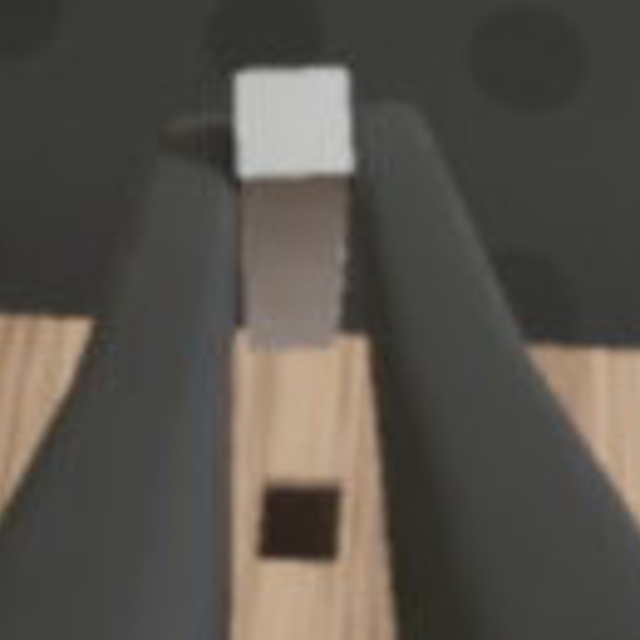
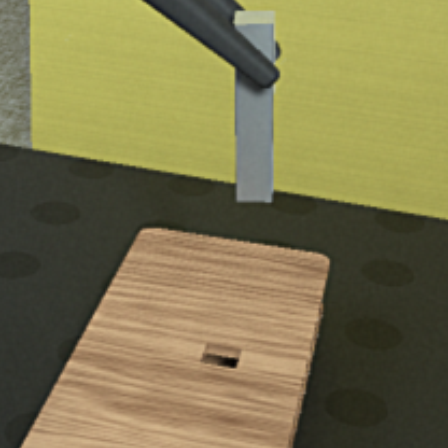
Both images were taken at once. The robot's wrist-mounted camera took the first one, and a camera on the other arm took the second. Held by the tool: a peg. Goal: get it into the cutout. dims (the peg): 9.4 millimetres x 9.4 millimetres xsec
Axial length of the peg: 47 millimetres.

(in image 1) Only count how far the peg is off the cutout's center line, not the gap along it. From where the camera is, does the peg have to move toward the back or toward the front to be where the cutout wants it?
front

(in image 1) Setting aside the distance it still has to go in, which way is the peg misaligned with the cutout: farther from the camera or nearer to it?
Farther

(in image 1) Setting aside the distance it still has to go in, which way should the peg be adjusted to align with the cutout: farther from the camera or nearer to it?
Nearer

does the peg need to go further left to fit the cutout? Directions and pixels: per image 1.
yes

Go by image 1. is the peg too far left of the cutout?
no

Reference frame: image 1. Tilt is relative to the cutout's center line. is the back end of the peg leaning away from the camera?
no

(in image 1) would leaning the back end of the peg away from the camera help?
yes

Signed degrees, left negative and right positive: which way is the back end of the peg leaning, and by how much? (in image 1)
+2°

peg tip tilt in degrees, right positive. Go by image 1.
-2

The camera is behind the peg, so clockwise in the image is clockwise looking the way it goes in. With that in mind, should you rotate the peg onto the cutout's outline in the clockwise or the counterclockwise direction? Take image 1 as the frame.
Rotate it in the clockwise direction.

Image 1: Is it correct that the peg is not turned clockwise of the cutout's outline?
Yes
